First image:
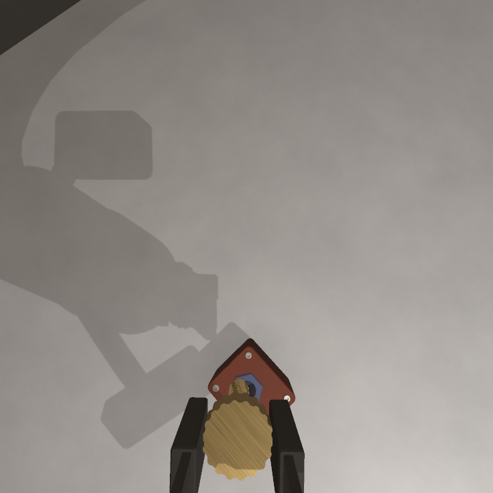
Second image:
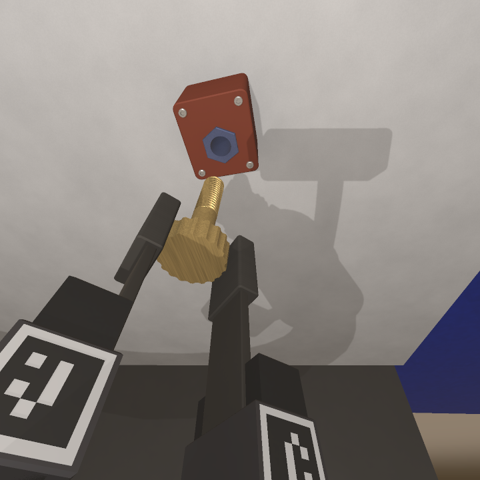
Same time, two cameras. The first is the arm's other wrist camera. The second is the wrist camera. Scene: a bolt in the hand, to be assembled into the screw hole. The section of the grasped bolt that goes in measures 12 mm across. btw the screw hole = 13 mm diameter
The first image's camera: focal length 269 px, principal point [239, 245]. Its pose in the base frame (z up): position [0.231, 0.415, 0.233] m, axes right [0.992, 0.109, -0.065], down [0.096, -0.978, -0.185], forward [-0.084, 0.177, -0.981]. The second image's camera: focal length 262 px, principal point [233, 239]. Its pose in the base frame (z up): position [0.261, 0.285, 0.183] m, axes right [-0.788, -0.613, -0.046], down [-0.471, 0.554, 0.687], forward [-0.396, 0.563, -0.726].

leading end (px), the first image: [238, 388]
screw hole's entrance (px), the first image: [246, 390]
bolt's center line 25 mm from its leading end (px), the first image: [238, 404]
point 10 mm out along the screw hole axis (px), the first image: [246, 395]
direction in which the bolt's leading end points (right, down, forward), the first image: [0.00, 0.18, 0.98]
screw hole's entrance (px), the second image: [220, 146]
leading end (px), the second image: [214, 185]
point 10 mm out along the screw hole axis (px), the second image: [219, 153]
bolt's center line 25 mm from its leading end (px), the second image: [206, 210]
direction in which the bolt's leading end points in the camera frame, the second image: [0.10, -0.66, 0.75]
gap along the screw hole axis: 27.9 mm
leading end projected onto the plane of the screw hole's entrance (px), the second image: [218, 162]
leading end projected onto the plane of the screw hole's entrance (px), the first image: [241, 375]
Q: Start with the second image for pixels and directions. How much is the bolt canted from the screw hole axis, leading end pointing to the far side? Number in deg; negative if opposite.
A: 1
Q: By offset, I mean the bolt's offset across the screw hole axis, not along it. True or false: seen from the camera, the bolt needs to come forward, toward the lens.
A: True
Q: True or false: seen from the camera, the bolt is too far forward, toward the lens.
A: False
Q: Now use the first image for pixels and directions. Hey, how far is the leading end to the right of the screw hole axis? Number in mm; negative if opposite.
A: -5.4
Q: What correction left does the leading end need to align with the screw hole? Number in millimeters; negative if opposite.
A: -5.4
